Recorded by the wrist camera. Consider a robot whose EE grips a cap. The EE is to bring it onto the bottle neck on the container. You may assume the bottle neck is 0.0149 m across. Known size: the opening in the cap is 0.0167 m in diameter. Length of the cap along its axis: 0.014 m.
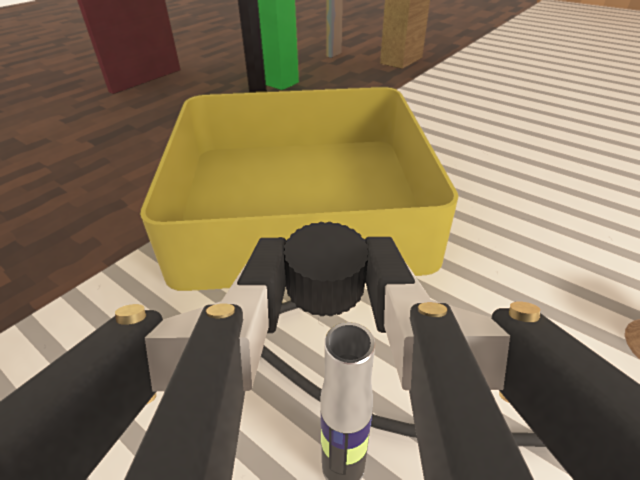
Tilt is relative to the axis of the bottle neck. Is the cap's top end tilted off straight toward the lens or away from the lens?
Toward the lens, 2 degrees.

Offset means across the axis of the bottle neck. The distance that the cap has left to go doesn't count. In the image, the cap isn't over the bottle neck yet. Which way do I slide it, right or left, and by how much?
Right, 7.3 mm

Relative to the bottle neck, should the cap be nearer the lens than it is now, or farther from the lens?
Nearer
